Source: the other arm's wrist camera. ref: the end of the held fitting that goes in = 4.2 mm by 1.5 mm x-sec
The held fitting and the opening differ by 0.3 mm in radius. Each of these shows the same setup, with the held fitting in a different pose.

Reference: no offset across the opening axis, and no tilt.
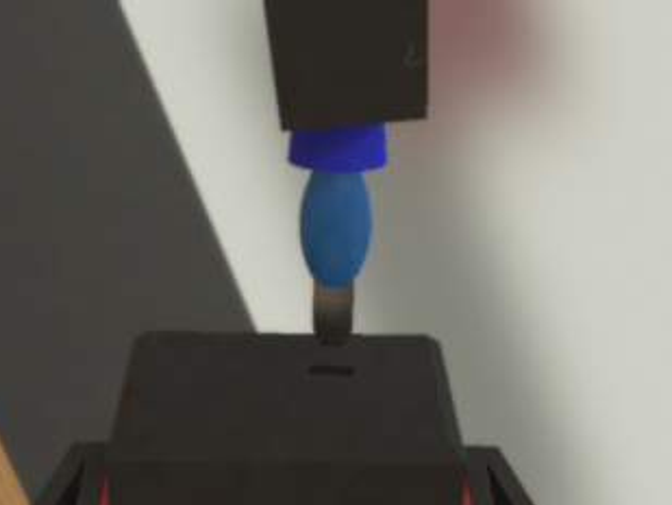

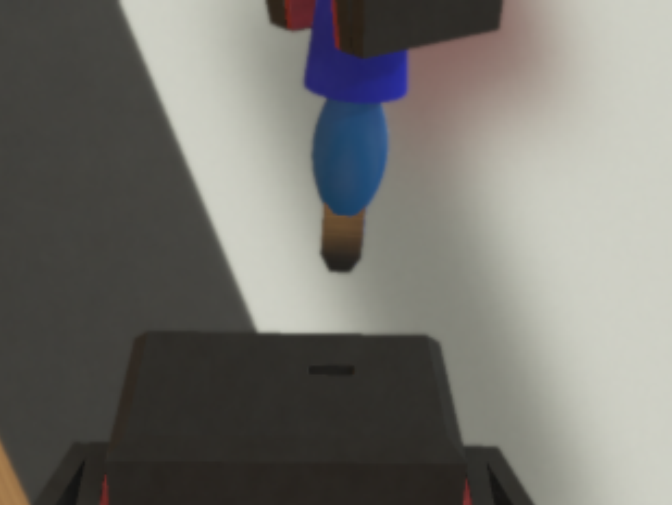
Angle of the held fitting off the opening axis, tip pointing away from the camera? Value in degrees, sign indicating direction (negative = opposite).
9

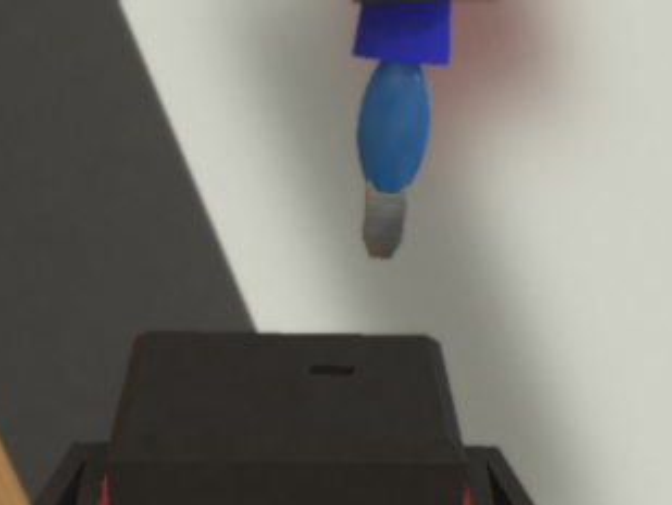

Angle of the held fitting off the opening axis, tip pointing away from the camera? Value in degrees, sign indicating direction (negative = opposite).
-9

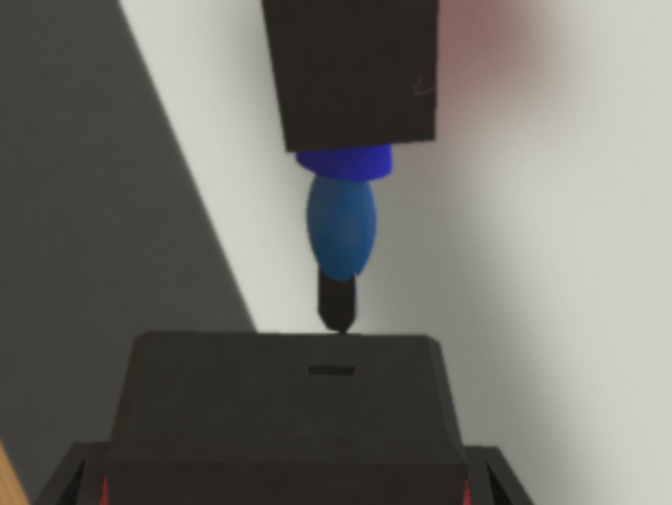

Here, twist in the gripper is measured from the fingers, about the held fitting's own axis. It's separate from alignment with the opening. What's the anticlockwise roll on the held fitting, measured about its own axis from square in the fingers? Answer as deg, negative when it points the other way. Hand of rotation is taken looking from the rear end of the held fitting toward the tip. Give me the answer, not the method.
-22

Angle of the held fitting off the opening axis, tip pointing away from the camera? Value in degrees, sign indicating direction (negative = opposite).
11

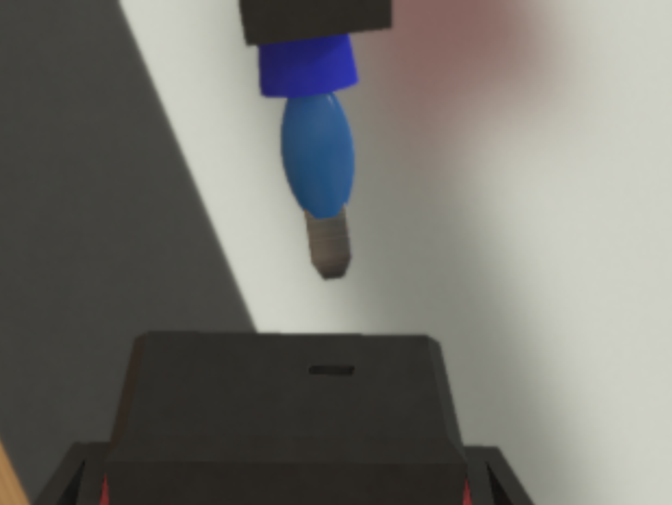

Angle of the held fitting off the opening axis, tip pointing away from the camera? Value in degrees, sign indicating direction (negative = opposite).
-1

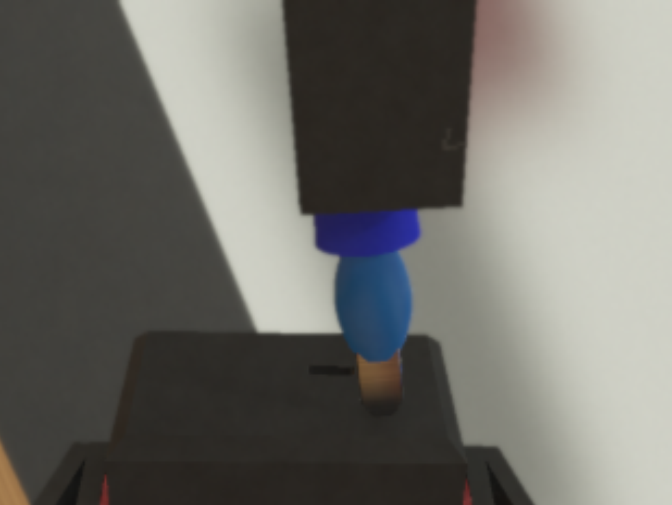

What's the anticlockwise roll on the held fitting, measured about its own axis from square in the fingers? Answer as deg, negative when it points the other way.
-1

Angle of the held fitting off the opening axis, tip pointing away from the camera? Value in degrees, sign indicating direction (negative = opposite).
7

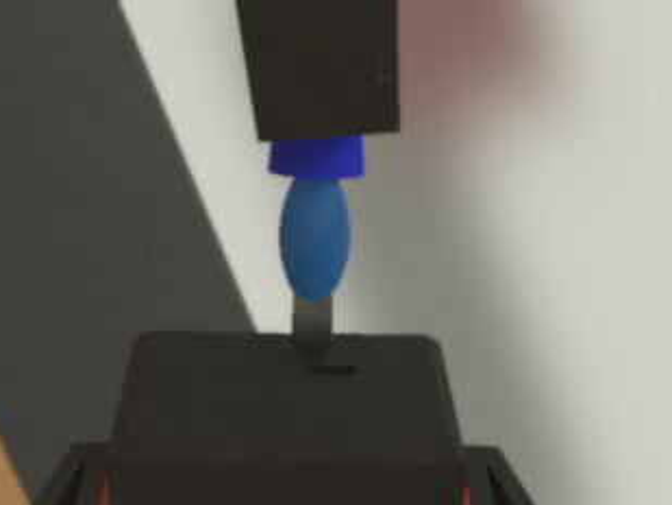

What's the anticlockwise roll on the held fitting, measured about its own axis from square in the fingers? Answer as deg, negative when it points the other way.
0

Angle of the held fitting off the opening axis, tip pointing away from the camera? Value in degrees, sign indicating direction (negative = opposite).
-7

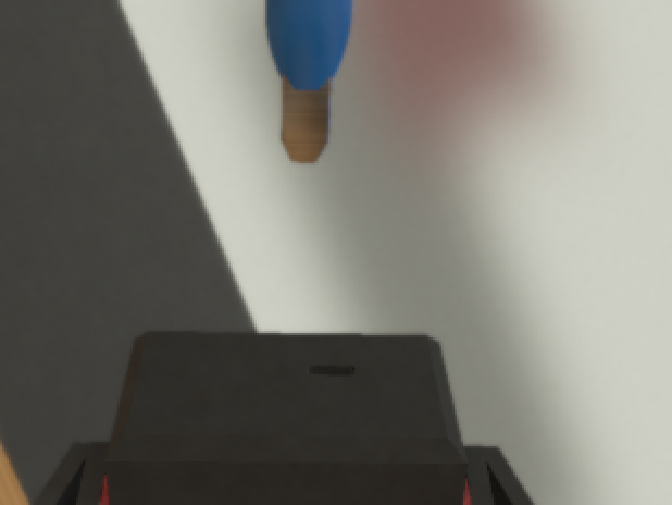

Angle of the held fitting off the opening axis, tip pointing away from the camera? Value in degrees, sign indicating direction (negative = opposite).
7
